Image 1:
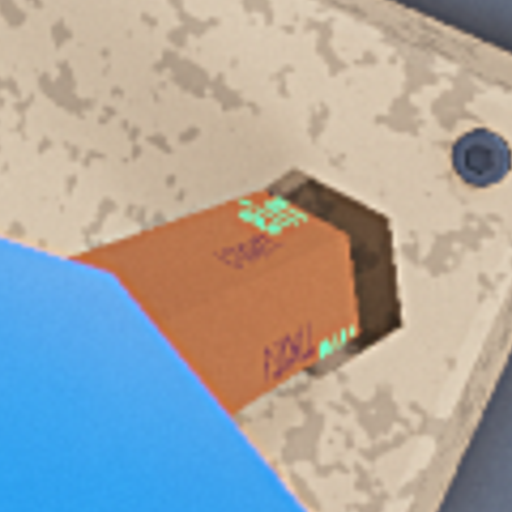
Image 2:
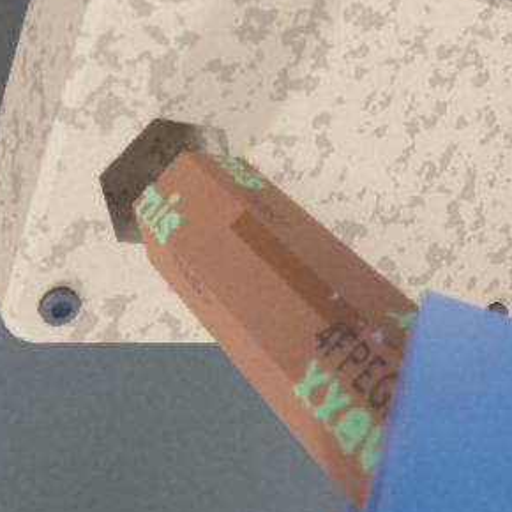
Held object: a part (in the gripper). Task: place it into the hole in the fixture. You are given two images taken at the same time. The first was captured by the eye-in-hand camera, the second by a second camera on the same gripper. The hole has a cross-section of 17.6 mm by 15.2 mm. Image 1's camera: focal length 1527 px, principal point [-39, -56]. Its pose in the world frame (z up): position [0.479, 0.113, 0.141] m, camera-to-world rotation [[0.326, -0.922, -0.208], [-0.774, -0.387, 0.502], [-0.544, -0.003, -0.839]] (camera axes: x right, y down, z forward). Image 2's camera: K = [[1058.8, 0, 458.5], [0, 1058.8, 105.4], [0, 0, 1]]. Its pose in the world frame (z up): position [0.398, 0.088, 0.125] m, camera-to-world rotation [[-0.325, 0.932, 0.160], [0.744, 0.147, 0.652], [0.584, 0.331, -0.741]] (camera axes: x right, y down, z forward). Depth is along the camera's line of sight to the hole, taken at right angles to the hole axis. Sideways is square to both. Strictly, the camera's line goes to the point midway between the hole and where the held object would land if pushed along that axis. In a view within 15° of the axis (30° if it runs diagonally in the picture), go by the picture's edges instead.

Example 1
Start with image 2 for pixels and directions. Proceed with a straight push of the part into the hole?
Yes. It's lined up and straight, so push it straight in.

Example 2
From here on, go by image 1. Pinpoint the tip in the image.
[273, 284]

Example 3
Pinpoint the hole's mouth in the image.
[306, 272]

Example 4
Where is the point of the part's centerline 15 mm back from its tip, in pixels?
[195, 323]

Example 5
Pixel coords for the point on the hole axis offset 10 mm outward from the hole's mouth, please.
[260, 295]

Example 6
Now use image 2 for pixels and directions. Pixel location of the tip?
[197, 209]

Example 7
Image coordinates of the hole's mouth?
[171, 184]

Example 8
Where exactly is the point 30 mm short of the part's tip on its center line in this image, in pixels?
[331, 344]

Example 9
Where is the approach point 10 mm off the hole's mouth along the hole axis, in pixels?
[207, 220]

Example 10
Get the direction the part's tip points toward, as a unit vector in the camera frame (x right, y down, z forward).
[-0.58, -0.33, 0.74]

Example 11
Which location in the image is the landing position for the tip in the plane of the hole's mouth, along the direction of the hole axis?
[173, 186]

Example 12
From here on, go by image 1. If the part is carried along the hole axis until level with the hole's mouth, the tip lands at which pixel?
[303, 269]

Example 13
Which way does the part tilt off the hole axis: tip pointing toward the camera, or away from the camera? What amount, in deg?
0°
